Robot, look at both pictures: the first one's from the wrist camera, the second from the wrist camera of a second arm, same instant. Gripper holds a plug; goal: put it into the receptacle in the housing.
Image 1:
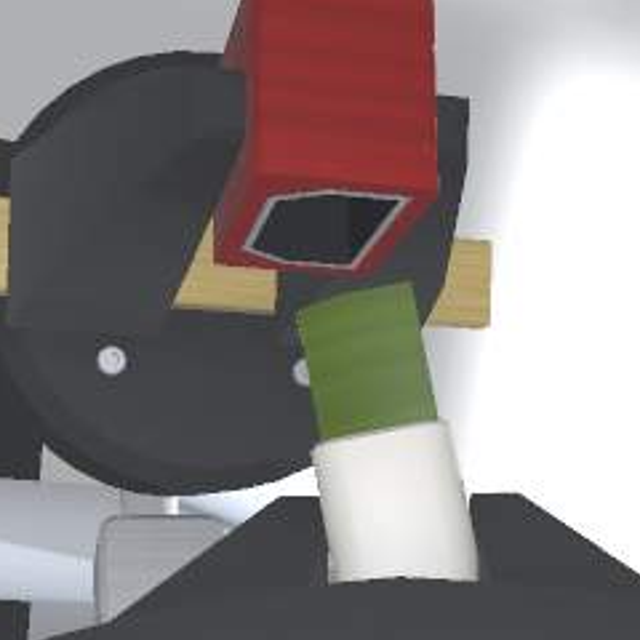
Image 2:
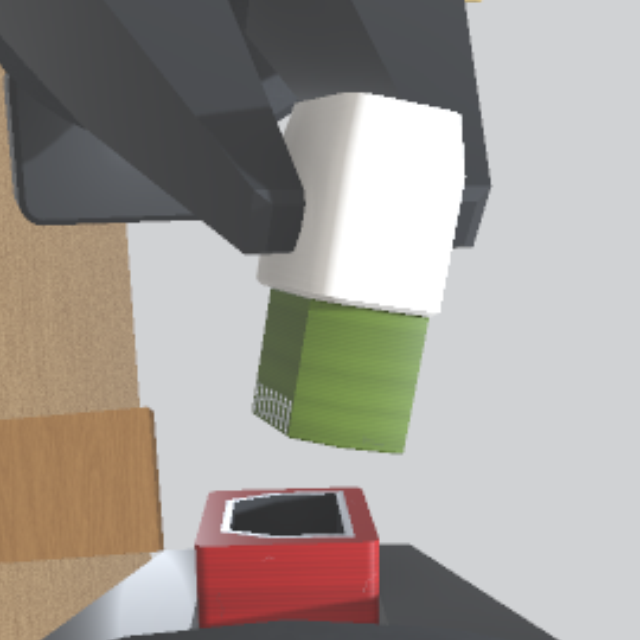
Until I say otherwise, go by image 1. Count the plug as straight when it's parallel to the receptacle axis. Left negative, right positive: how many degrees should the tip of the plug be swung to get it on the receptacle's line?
10°
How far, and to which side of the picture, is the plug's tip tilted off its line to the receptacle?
10° to the left
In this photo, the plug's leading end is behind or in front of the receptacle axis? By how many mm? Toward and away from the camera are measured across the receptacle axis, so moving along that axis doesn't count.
behind, 1 mm
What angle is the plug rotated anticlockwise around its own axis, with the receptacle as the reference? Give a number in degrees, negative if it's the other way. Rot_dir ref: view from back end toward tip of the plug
17
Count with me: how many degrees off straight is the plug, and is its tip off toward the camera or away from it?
3 degrees, toward the camera.
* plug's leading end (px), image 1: [355, 315]
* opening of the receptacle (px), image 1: [318, 230]
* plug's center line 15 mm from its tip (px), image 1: [380, 443]
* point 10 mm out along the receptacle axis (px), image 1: [318, 314]
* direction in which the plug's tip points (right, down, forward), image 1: [-0.19, -0.98, 0.10]
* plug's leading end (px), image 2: [319, 430]
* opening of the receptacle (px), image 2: [286, 513]
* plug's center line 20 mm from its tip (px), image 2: [348, 257]
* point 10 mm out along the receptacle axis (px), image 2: [283, 430]
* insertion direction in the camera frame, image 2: [0.03, 0.97, 0.26]
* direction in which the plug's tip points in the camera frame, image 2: [-0.16, 0.95, 0.26]
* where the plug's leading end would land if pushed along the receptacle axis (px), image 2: [320, 512]
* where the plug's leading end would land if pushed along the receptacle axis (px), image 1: [354, 232]
